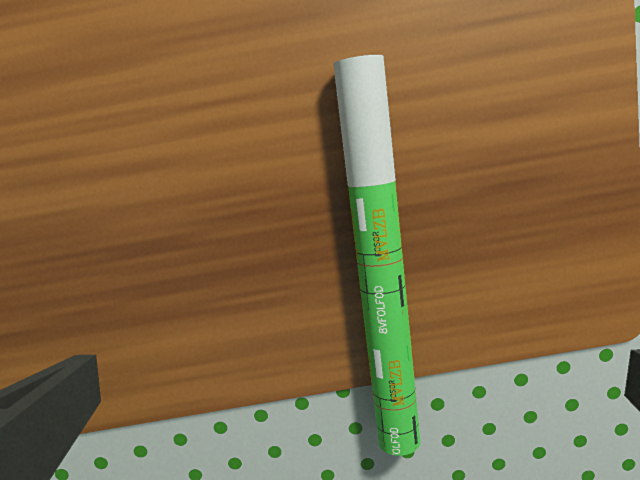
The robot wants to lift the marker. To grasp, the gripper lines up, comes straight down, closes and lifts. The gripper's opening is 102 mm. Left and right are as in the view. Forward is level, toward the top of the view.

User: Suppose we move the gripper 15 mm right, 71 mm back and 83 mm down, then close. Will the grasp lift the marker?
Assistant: Yes

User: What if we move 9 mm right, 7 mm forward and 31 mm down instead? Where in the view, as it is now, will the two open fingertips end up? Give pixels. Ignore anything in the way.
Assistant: (183, 293) and (588, 290)
